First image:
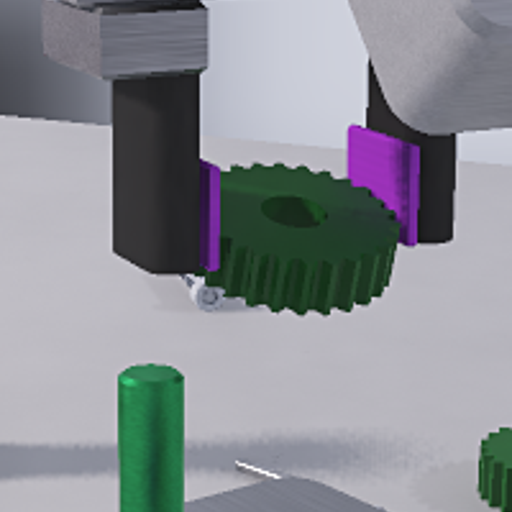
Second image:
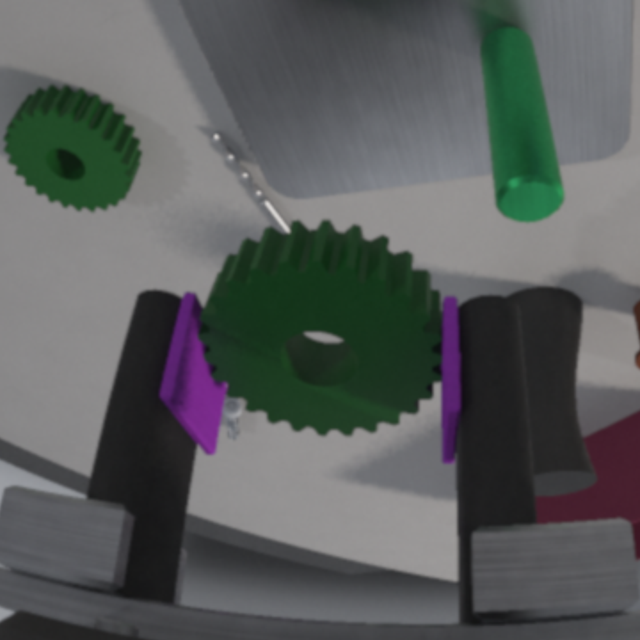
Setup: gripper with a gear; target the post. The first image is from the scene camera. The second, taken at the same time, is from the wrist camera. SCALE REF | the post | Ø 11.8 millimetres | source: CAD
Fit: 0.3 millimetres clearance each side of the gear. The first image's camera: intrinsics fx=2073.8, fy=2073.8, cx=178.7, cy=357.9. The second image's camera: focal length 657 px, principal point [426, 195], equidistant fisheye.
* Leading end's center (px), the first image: [285, 261]
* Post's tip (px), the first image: [150, 372]
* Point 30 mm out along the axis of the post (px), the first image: [150, 206]
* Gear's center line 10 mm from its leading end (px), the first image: [293, 214]
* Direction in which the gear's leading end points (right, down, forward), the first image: [-0.12, 0.84, 0.52]
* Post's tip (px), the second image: [530, 203]
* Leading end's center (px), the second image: [327, 316]
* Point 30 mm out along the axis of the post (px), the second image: [551, 364]
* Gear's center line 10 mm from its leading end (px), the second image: [319, 358]
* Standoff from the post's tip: 13.2 mm
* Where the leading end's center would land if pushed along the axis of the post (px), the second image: [333, 254]
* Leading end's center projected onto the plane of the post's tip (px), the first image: [284, 328]
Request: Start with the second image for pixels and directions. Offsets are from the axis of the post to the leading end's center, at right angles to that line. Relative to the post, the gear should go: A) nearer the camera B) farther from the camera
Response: A
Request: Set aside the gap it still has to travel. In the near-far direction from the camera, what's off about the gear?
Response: It's too far from the camera.
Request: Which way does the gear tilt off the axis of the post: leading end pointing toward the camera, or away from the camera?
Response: Away
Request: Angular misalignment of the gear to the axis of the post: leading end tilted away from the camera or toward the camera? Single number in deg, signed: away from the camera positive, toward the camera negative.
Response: 15.9
